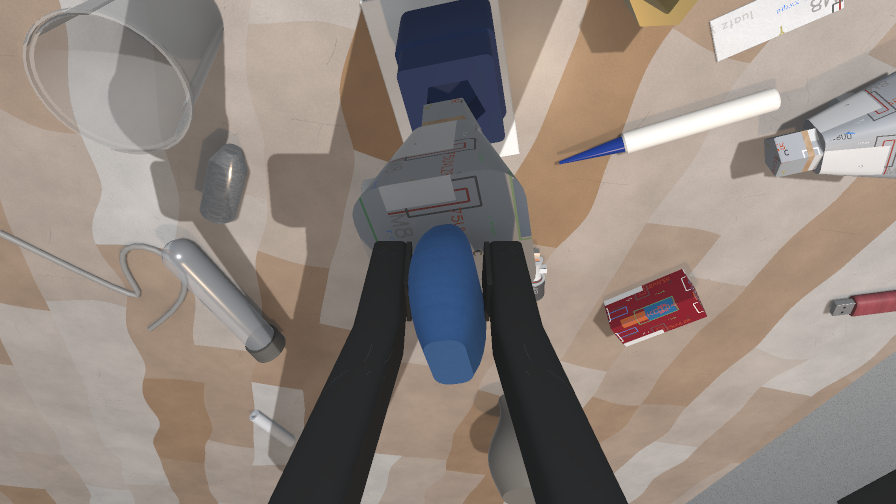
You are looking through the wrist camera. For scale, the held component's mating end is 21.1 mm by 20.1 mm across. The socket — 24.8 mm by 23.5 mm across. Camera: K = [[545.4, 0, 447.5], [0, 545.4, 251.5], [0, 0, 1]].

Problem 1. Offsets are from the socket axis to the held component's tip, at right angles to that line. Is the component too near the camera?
Yes

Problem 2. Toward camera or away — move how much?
12 mm away from the camera.

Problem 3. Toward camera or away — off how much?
12 mm toward the camera.

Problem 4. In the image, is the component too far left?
Yes

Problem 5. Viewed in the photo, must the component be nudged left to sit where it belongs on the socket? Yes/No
No
